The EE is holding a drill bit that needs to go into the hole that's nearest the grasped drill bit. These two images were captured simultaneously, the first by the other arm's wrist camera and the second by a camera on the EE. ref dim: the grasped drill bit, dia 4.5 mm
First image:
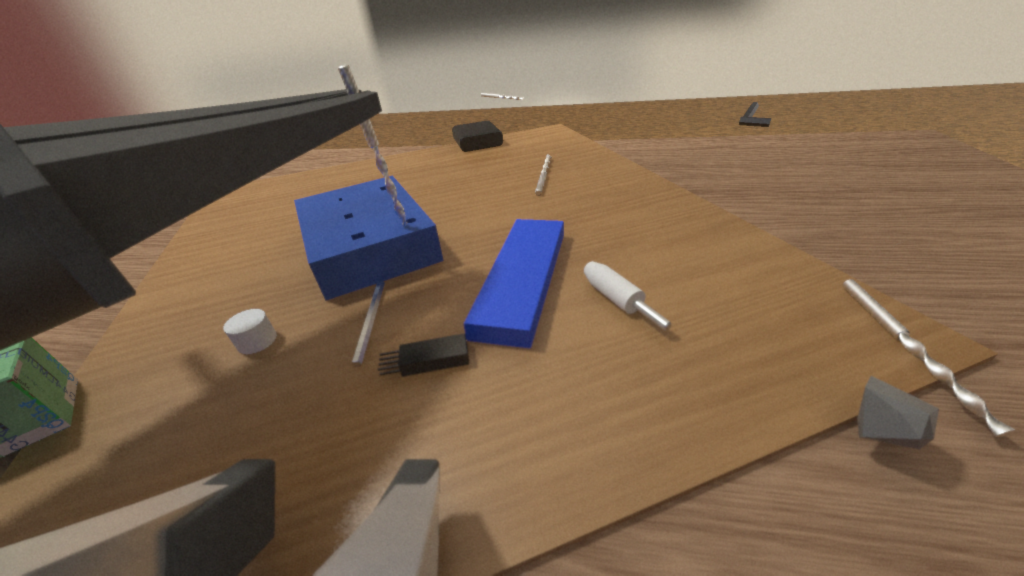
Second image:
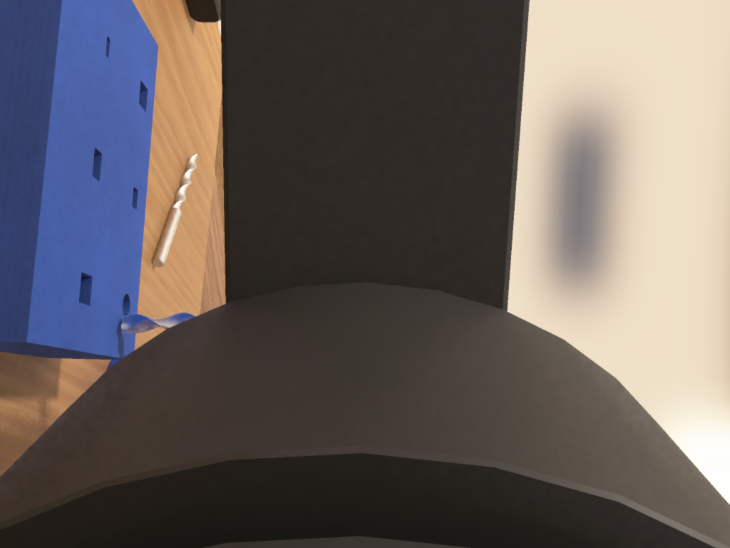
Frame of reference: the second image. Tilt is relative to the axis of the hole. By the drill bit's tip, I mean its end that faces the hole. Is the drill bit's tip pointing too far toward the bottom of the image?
Yes

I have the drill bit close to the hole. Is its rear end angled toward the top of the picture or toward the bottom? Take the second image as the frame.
Top

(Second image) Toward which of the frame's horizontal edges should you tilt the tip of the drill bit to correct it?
Toward the top edge

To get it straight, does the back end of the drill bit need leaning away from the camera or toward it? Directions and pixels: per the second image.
Away from the camera

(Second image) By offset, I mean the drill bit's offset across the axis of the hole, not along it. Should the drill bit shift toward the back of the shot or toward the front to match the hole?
Toward the back

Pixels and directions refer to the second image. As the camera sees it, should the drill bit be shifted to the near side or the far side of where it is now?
the far side

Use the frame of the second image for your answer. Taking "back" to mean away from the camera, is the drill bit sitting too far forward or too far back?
too far forward

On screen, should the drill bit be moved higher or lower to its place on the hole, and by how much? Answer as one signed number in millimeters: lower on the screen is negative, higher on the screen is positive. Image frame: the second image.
+4.5 mm

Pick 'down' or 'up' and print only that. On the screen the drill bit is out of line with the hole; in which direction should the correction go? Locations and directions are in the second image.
up
